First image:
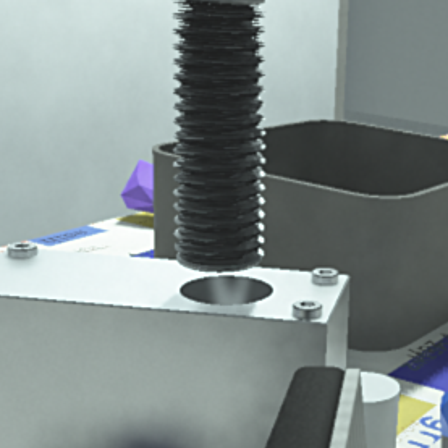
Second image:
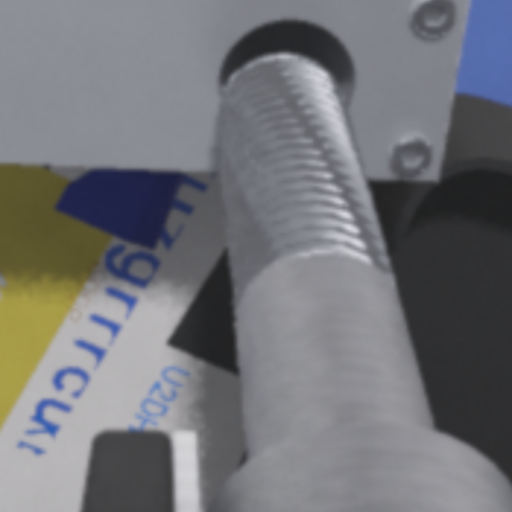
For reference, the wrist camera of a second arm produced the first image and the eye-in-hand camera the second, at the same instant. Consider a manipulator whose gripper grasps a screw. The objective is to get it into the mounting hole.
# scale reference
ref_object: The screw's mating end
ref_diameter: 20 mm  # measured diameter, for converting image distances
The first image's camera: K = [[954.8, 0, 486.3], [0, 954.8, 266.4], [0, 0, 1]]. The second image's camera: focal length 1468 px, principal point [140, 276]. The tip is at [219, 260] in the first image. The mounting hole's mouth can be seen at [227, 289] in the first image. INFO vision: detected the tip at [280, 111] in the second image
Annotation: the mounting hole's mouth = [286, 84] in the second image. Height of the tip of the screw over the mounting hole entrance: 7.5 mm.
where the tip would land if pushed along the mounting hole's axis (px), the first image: [219, 290]
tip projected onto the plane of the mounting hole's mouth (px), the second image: [276, 91]
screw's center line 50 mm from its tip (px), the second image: [311, 280]
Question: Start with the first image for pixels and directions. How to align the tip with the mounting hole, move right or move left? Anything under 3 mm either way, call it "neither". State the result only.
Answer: neither
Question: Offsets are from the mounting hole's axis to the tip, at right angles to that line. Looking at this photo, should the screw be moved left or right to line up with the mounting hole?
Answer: It should be moved right.
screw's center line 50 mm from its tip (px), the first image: [219, 40]
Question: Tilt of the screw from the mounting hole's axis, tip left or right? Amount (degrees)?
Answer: right, 0.3 degrees
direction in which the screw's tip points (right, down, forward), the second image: [0.01, -0.51, 0.86]
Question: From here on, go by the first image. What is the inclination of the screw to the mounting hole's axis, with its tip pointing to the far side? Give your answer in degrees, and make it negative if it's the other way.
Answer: 0.0
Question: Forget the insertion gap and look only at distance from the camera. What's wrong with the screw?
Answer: Too close to the camera.
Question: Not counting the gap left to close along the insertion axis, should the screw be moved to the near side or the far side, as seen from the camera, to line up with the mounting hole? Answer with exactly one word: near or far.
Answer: far
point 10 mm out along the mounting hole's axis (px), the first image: [227, 249]
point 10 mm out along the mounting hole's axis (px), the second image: [292, 110]
